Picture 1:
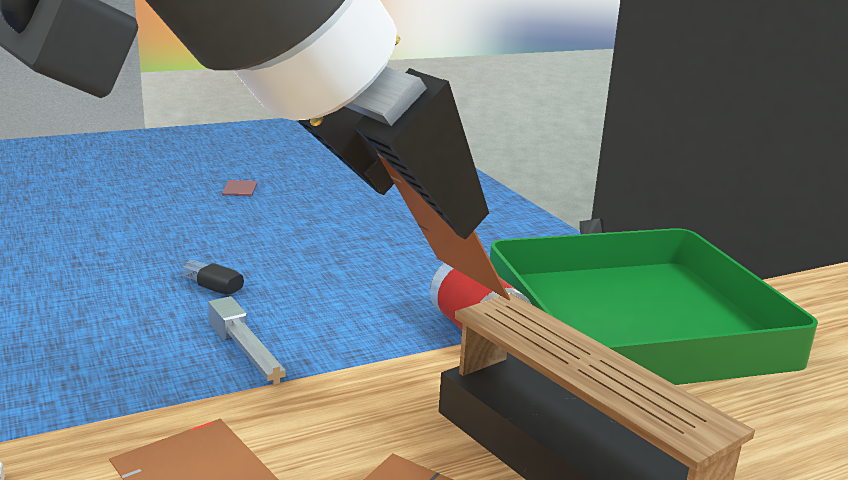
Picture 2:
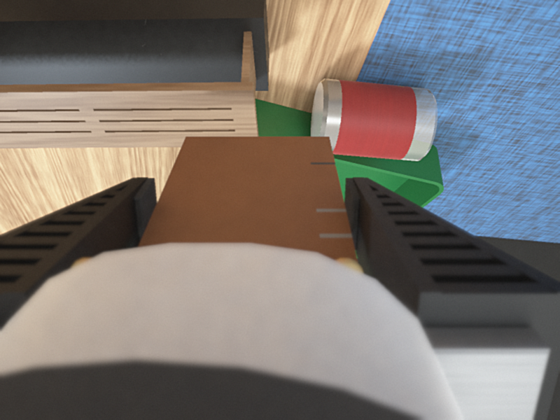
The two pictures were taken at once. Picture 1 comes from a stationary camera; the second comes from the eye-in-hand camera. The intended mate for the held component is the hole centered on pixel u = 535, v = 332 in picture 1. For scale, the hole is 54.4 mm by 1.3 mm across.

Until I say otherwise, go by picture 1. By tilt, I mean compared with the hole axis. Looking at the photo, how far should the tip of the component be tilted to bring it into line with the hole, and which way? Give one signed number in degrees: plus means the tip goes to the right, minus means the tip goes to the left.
-23.0°

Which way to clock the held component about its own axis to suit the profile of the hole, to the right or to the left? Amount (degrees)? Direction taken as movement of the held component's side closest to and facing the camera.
right, 1.3°

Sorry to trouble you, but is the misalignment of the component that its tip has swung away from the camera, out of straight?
Yes

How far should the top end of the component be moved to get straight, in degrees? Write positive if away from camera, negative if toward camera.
+22.9°

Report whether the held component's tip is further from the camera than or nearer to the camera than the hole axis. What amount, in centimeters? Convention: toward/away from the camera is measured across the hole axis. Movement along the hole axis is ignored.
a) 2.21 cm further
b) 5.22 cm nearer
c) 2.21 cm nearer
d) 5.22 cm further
a
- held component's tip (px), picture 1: (472, 278)
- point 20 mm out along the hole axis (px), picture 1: (539, 293)
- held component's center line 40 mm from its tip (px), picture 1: (440, 220)
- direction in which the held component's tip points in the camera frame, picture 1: [0.39, 0.68, 0.62]
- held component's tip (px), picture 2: (257, 137)
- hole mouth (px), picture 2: (166, 120)
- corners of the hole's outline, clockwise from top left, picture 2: (101, 120), (230, 119), (231, 121), (102, 122)
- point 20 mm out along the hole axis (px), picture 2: (160, 161)
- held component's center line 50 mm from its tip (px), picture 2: (251, 200)
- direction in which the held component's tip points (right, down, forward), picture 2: [0.00, -0.49, 0.87]
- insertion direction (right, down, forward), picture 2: [0.01, -0.88, 0.48]
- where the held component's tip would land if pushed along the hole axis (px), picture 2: (258, 109)
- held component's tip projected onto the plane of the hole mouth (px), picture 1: (470, 304)

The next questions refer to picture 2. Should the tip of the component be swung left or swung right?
It should be swung left.

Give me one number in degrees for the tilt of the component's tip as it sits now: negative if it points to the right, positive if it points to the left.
-4.8°

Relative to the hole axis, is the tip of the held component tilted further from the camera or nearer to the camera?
further

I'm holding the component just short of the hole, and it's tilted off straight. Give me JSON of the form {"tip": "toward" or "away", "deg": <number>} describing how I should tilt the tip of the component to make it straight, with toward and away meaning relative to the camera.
{"tip": "toward", "deg": 31.7}
